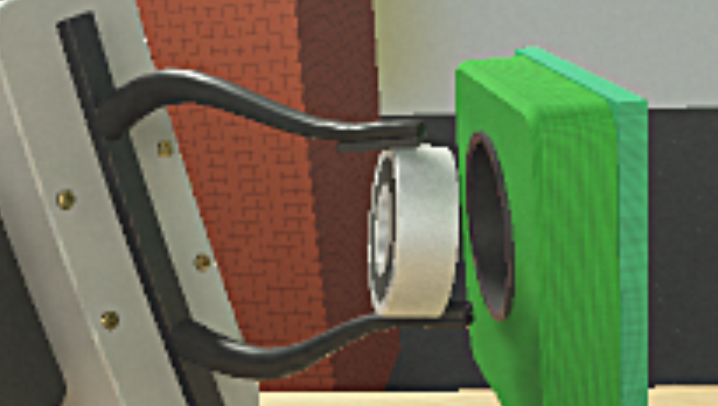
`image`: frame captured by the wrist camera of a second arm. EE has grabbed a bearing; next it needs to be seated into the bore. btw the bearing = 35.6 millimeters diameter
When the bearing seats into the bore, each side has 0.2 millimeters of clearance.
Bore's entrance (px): (485, 226)
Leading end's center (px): (438, 232)
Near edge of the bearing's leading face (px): (458, 230)
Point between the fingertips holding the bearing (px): (446, 227)
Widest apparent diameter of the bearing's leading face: 170 px
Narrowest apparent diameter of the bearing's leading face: 38 px
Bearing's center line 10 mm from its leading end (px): (391, 229)
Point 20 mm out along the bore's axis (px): (391, 238)
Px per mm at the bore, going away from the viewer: 0.9
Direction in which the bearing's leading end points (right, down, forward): [0.93, 0.03, 0.36]
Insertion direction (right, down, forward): [0.95, -0.13, 0.28]
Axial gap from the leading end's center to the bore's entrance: 10.0 mm
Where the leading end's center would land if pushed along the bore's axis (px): (485, 226)
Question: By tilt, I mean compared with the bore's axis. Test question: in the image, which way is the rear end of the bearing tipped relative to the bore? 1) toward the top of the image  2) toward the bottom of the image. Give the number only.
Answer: 1
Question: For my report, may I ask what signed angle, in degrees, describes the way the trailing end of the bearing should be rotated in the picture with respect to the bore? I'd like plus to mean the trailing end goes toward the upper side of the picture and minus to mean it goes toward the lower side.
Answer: -10°
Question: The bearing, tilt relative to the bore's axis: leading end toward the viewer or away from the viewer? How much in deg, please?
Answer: 4° away
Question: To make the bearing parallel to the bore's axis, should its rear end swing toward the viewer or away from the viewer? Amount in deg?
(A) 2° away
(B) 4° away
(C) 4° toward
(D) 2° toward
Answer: B
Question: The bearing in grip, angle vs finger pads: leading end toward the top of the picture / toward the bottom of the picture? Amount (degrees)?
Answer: 21° down
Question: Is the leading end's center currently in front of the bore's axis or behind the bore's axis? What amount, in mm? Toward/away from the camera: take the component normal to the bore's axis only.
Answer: Unclear from this view: probably between 4.0 mm in front and 12.0 mm behind. A closer look or another angle would help.
